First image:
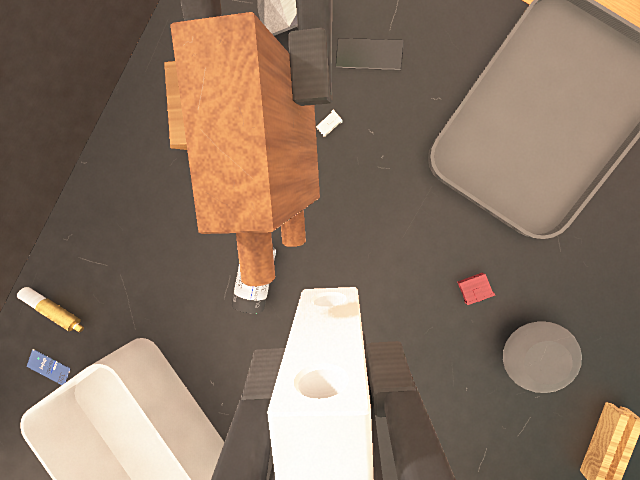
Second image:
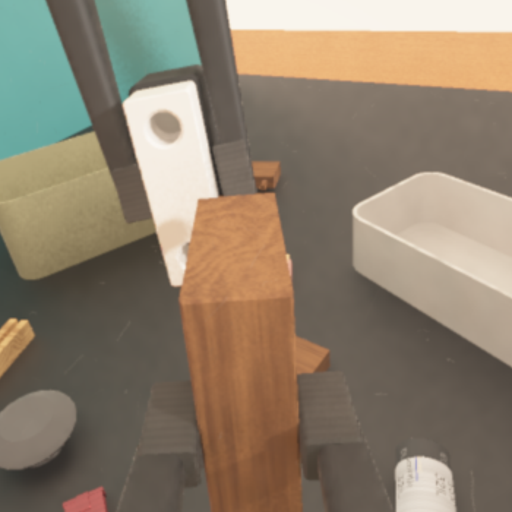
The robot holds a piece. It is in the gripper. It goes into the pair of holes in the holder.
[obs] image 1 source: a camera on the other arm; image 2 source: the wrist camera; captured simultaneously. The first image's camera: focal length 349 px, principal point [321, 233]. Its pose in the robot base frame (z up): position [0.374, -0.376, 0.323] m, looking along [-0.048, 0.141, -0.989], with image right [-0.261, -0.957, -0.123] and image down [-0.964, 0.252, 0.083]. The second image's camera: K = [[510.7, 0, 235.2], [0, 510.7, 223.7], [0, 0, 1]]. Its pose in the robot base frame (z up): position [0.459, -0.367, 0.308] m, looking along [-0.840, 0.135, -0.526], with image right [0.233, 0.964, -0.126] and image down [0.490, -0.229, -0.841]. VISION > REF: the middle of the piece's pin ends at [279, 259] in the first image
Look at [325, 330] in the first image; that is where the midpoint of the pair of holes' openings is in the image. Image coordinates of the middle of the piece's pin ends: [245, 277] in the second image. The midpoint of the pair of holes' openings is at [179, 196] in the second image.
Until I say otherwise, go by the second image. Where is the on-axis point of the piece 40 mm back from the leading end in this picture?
[249, 404]
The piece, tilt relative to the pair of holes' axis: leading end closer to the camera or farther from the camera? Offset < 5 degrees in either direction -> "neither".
neither
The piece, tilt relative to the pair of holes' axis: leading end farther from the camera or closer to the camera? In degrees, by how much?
Closer, 1.1 degrees
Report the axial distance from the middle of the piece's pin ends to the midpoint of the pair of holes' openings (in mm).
10.4 mm
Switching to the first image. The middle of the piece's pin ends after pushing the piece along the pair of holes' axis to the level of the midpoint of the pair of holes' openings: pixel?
[283, 297]
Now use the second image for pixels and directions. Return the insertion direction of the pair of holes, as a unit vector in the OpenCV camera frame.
[0.00, -0.40, 0.92]
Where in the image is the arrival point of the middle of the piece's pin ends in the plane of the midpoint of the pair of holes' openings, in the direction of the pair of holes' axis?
[244, 256]
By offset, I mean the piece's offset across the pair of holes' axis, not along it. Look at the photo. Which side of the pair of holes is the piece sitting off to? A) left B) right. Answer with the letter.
B
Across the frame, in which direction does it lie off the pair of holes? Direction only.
right
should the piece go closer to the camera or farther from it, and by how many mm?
closer to the camera, 14.4 mm
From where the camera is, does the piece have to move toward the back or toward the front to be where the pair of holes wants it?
front
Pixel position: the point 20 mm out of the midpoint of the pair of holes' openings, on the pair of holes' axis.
[170, 230]
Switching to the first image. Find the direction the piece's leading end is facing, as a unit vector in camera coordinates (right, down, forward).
[0.06, 0.98, 0.21]
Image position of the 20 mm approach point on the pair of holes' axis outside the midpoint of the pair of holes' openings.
[319, 239]
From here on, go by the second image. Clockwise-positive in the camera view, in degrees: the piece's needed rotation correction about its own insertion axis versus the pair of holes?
-5.8°
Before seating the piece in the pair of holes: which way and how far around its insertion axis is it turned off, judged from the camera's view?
clockwise 5.8°
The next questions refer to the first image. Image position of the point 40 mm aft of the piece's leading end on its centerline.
[265, 96]
